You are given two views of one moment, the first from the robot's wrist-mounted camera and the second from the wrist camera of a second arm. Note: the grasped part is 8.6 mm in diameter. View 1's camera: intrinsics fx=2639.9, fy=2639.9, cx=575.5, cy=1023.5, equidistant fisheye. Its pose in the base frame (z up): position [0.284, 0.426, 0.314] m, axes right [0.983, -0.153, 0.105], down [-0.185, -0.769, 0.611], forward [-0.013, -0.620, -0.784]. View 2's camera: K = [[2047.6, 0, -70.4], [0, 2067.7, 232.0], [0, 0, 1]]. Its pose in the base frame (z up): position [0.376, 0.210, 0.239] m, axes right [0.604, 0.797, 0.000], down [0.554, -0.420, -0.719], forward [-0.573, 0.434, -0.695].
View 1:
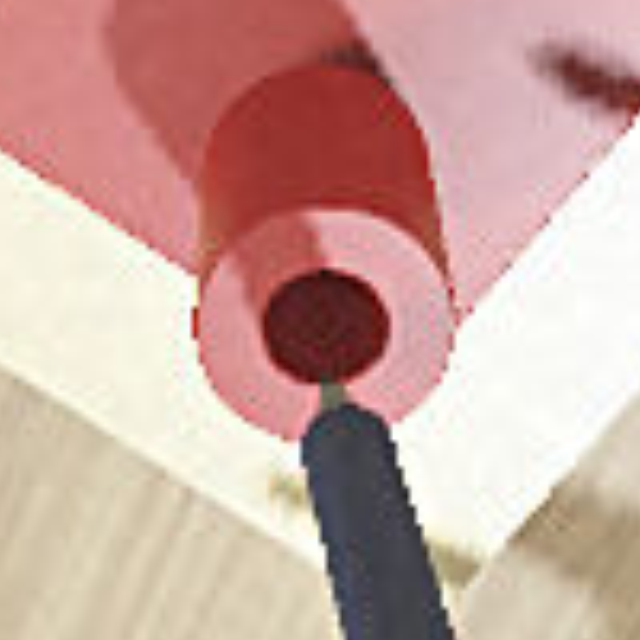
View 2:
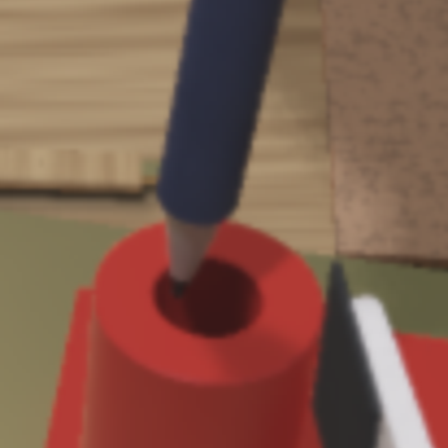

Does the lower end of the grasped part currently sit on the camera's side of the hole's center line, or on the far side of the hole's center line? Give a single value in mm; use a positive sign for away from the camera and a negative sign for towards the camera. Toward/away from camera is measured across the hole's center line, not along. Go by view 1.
4
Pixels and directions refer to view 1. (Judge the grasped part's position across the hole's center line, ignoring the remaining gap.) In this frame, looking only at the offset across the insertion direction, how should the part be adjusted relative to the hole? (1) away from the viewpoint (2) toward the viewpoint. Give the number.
2
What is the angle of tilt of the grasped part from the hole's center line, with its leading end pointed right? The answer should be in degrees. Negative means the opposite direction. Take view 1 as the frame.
-5
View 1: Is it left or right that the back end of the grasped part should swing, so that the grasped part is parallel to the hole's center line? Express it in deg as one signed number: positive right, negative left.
-5
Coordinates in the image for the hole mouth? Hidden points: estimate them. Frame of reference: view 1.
(325, 328)
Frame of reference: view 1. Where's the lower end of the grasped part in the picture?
(327, 378)
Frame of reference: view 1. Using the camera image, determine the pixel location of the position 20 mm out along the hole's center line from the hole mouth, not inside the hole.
(330, 415)
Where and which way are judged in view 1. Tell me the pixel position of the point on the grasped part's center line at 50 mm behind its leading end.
(395, 626)
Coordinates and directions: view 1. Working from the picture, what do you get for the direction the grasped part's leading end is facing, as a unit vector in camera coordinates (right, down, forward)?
[-0.19, -0.60, 0.78]
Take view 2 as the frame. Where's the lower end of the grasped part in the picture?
(177, 295)
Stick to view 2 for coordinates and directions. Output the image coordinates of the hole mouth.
(208, 295)
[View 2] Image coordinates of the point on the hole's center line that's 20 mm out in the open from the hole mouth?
(226, 157)
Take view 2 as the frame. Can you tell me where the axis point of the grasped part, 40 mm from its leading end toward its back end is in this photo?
(234, 16)
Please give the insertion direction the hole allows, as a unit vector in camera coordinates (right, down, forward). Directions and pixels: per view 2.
[0.00, 0.72, 0.70]
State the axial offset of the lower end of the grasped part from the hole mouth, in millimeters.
2 mm
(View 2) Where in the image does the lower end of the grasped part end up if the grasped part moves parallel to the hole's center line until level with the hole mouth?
(175, 309)
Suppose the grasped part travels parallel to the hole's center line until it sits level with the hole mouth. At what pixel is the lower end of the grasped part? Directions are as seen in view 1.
(327, 369)
